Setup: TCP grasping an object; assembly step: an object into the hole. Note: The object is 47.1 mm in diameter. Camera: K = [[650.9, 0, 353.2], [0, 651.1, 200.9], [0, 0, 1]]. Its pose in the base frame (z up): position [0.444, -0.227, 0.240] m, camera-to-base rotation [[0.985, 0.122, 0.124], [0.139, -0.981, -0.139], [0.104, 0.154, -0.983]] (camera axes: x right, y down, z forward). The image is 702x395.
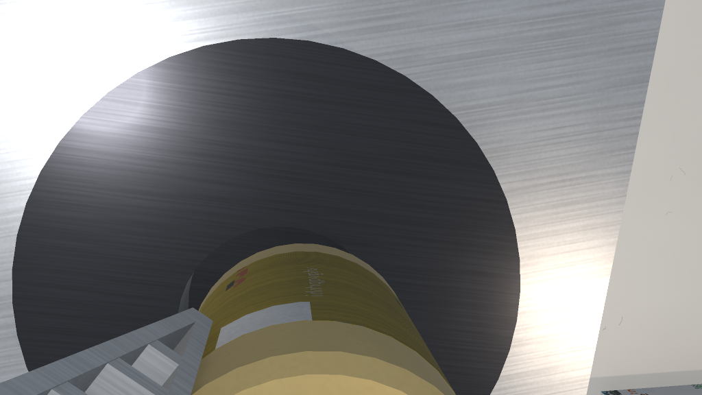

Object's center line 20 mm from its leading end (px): (304, 386)
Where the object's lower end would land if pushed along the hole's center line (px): (299, 325)
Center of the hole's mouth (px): (280, 325)
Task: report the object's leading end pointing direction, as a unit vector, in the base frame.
[0.00, -0.01, -1.00]
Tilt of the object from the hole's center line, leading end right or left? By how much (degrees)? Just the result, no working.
0°
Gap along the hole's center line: 0.014 m
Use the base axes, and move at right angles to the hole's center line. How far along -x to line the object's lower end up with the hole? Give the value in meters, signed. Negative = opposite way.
+0.005
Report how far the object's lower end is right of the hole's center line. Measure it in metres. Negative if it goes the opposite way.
+0.005
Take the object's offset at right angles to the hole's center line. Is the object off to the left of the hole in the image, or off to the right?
It's off to the right.
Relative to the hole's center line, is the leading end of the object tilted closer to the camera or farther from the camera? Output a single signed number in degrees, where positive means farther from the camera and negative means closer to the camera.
+1
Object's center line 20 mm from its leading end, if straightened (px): (304, 387)
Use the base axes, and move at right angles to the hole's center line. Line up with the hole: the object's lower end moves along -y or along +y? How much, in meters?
-y, 0.001 m
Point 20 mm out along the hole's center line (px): (279, 358)
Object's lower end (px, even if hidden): (301, 347)
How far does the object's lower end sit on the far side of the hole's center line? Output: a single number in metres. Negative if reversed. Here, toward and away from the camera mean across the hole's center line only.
0.000
